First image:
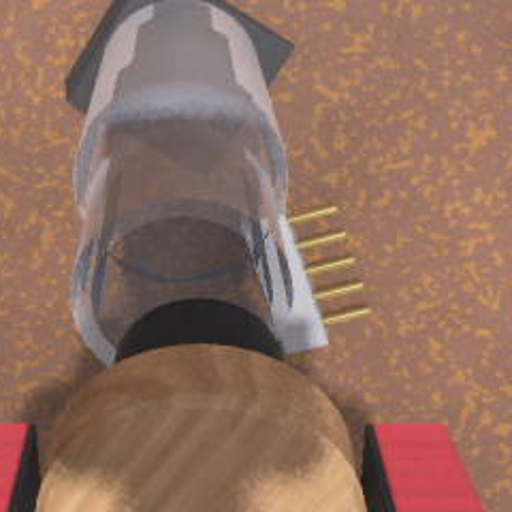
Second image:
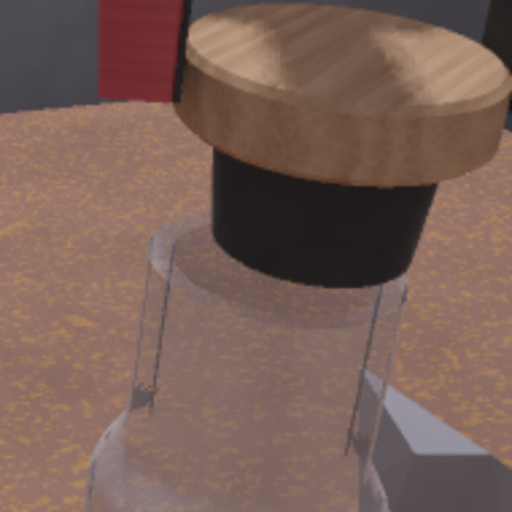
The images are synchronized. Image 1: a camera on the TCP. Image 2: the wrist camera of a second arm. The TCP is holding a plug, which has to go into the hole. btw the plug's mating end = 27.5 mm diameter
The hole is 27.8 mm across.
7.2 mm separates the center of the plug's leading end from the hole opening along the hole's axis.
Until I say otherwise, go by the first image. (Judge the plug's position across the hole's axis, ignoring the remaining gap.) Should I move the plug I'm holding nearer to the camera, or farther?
I should move it nearer.
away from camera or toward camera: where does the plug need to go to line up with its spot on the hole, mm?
toward camera, 6.9 mm
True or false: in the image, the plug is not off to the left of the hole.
True
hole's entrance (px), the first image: (182, 297)
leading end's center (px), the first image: (198, 369)
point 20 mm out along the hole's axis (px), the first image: (182, 397)
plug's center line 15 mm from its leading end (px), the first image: (199, 457)
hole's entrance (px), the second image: (275, 265)
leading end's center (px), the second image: (310, 240)
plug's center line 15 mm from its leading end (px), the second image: (328, 131)
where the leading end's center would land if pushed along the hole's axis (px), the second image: (301, 290)
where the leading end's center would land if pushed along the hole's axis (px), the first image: (197, 335)
